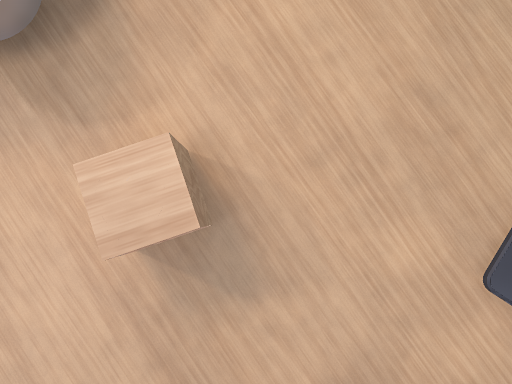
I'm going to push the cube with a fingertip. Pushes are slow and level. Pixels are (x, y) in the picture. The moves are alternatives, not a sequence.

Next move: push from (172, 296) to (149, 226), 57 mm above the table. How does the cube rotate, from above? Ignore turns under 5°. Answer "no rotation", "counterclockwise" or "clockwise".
no rotation

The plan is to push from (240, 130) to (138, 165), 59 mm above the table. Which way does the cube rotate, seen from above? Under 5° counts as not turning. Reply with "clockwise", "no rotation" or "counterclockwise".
counterclockwise

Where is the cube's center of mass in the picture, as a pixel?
(151, 198)
